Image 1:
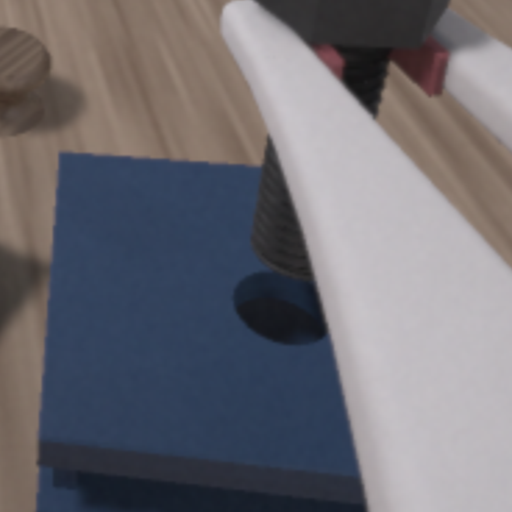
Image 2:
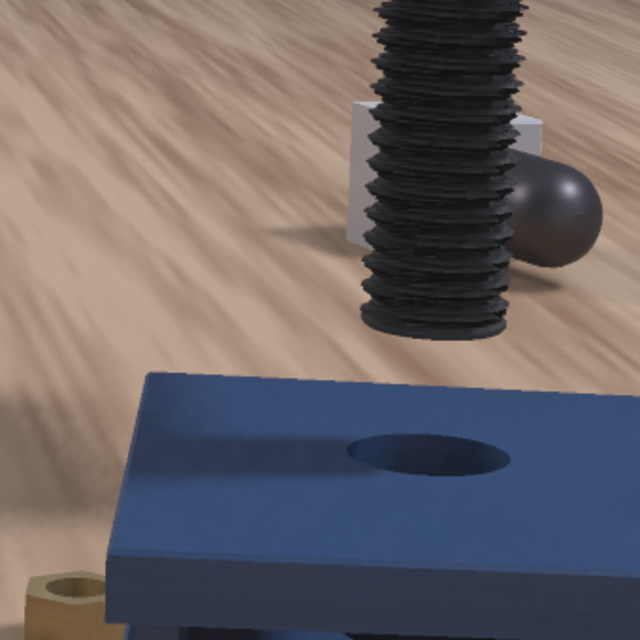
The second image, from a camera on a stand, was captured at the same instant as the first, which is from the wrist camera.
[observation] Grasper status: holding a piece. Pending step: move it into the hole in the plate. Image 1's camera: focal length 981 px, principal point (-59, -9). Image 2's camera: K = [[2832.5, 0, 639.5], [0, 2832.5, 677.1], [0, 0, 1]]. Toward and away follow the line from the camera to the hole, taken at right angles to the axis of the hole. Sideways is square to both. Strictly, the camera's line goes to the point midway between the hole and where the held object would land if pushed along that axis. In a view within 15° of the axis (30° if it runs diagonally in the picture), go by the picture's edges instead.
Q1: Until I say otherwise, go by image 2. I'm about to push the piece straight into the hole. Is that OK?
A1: Yes. It's lined up and straight, so guide it straight in.
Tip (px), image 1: (295, 249)
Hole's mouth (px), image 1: (282, 306)
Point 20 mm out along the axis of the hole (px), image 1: (305, 195)
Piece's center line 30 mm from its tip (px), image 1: (334, 60)
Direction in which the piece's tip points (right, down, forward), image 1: [0.03, 0.86, 0.50]
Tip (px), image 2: (433, 325)
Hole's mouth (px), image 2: (428, 454)
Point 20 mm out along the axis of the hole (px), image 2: (442, 205)
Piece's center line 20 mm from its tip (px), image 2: (447, 68)
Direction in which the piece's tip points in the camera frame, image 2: [-0.08, 0.94, 0.32]
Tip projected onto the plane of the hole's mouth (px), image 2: (426, 455)
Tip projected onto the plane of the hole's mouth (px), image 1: (283, 305)
